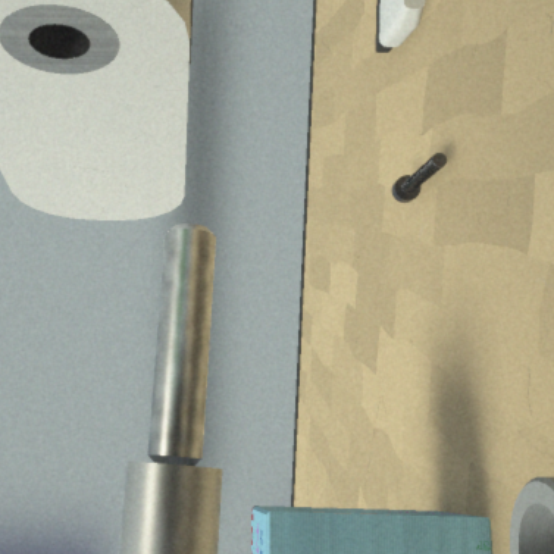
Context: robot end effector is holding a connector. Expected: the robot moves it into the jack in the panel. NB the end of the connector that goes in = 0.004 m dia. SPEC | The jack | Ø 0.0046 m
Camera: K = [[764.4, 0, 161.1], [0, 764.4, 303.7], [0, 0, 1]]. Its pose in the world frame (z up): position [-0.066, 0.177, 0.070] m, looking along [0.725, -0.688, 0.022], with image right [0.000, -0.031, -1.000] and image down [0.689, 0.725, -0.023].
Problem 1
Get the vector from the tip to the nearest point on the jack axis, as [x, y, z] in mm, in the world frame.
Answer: [-5.1, 2.9, 10.1]
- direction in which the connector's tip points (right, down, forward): [0.07, -0.97, 0.22]

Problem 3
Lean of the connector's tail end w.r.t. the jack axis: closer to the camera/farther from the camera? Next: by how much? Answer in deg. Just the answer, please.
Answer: farther, 1°

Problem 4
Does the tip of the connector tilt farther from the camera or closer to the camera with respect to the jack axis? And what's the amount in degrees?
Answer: closer, 1°

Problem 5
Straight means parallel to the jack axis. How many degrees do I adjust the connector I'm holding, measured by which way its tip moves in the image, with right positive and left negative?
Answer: -3°

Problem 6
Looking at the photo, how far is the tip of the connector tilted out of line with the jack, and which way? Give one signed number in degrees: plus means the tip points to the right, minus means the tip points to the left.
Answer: 3°
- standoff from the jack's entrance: 12.5 mm

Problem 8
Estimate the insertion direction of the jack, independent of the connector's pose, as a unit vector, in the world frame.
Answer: [-0.50, -0.87, 0.00]
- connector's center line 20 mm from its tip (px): (172, 493)
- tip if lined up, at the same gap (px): (49, 198)
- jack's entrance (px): (59, 41)

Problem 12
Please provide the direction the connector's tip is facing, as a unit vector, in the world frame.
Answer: [-0.51, -0.86, -0.05]
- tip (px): (190, 229)

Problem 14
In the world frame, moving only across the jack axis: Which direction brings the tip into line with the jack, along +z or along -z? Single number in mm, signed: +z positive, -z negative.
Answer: 10.1

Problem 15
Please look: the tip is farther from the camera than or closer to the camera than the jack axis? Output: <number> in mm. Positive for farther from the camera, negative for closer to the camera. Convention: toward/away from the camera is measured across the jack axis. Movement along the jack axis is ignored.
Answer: 5.0

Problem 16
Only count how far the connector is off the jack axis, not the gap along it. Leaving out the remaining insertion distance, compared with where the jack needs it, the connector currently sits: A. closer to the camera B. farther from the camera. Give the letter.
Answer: B
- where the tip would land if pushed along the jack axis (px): (193, 84)
